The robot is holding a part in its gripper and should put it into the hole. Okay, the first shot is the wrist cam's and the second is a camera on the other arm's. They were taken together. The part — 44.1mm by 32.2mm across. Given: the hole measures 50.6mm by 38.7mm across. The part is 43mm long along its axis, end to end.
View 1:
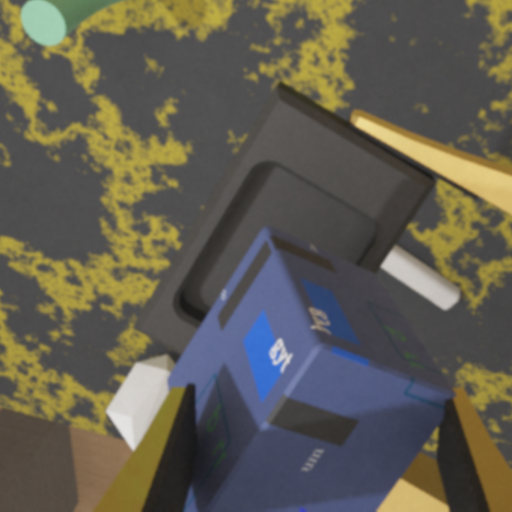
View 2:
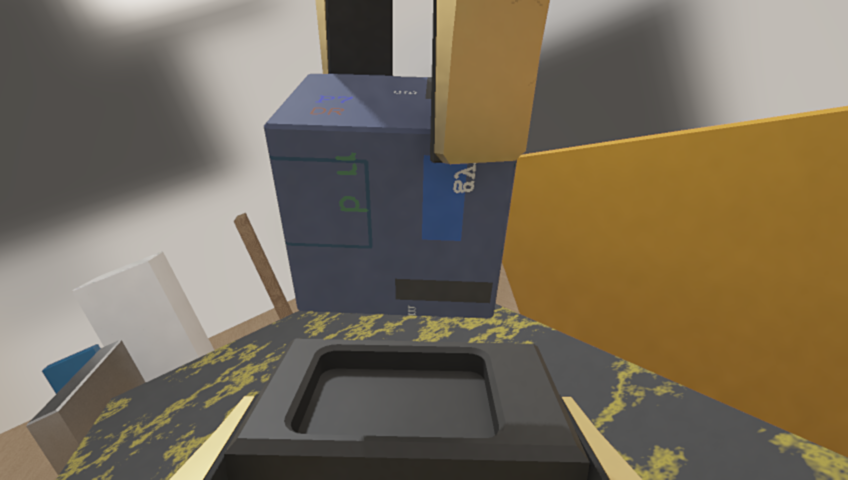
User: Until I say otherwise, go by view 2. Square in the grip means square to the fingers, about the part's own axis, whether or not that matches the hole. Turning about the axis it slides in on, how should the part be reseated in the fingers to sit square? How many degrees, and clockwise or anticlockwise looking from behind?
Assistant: 33 degrees anticlockwise
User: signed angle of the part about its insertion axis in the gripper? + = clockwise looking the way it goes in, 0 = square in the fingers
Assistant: +33°
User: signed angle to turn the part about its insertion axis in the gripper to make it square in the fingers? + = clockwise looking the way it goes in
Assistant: -33°
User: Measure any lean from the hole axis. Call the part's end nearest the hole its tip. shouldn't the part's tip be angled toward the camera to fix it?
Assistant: yes
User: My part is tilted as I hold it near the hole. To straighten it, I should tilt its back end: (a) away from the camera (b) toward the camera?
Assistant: a
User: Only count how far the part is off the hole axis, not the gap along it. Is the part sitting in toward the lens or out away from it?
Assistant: in
